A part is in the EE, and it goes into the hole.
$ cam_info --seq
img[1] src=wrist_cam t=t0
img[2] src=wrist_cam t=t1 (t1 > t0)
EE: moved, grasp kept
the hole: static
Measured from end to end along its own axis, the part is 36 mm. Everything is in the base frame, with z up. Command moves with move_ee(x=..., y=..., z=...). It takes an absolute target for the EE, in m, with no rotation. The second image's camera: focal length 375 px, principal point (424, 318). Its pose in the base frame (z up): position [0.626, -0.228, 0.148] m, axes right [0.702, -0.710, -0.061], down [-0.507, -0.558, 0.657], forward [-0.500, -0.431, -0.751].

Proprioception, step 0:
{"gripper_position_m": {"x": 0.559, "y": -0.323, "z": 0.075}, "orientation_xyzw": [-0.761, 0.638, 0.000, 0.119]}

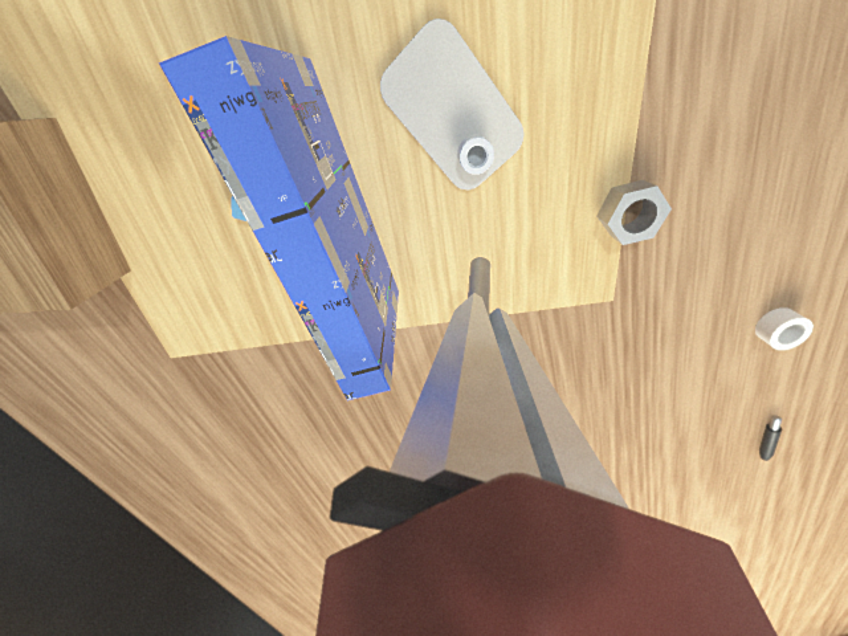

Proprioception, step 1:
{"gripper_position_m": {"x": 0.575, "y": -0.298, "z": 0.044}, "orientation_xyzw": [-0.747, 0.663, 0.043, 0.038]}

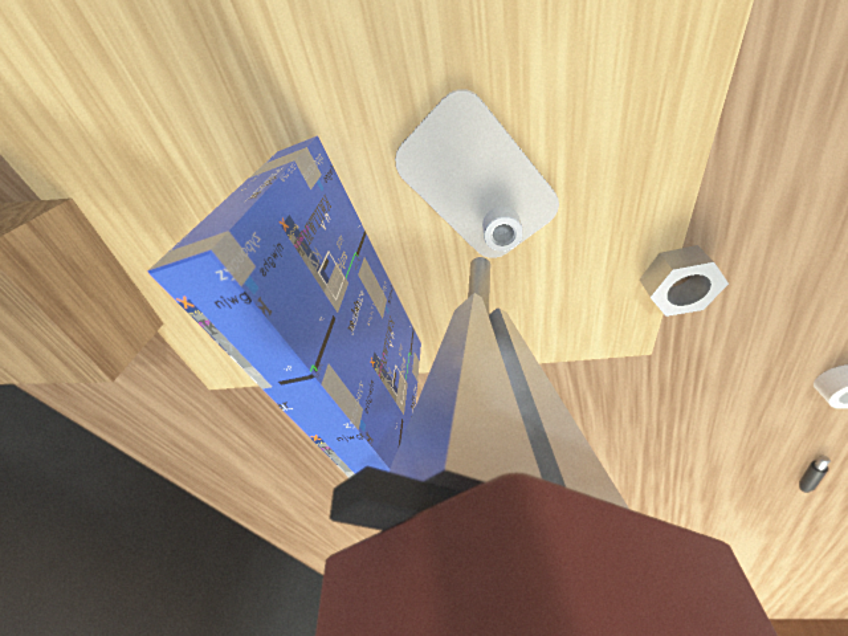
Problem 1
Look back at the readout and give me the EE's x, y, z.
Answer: {"x": 0.575, "y": -0.298, "z": 0.044}
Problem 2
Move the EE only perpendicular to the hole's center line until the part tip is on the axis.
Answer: move_ee(x=0.588, y=-0.297, z=0.044)
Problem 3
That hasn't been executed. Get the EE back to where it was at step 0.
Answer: move_ee(x=0.559, y=-0.323, z=0.075)
